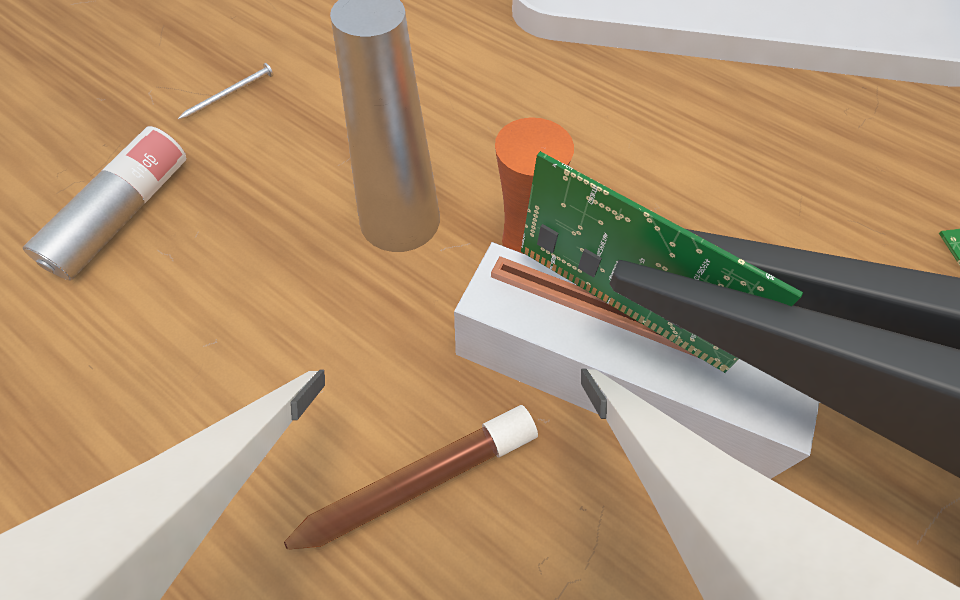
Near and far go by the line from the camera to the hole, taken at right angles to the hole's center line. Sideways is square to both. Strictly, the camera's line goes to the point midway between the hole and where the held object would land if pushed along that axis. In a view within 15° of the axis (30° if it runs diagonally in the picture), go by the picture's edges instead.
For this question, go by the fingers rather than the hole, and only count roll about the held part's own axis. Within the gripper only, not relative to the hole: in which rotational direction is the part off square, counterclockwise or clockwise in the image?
Clockwise
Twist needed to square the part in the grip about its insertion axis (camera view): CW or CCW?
CCW
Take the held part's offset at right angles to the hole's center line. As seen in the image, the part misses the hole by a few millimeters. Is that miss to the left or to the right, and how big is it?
To the right, 2.9 mm
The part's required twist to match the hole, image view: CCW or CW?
CCW
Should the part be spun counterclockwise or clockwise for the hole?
Counterclockwise
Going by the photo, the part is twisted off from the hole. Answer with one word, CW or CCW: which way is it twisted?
CW
